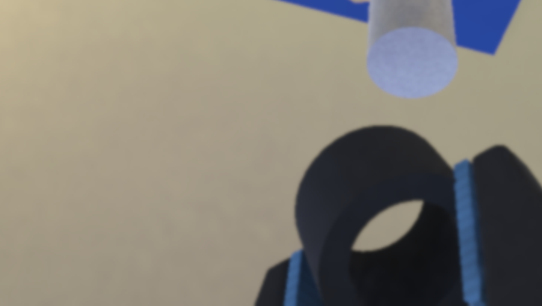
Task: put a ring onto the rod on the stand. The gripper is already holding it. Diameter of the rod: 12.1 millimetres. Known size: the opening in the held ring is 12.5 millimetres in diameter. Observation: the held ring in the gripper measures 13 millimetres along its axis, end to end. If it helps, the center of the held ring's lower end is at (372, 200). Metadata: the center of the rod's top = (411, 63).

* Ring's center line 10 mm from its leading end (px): (399, 245)
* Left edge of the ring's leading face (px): (293, 211)
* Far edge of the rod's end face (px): (411, 97)
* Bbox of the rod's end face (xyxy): [366, 27, 457, 97]
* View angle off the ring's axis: 32°
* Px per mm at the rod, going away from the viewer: 5.9
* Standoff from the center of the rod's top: 18.1 mm
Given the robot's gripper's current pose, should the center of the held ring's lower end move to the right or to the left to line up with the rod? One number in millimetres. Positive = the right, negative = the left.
4.7
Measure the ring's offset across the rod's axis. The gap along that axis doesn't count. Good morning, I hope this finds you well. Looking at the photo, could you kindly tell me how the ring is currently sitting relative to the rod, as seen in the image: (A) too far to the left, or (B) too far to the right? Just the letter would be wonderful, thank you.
A
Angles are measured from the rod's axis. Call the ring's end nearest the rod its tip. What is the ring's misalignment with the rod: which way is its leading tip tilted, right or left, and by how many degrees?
Left, 18 degrees
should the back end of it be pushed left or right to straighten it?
left
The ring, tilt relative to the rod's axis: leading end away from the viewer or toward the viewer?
Away
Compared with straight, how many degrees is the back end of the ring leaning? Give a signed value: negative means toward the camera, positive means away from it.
-22°
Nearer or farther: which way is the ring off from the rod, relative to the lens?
Farther
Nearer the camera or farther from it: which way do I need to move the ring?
Nearer the camera.
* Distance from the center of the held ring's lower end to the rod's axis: 7.2 mm
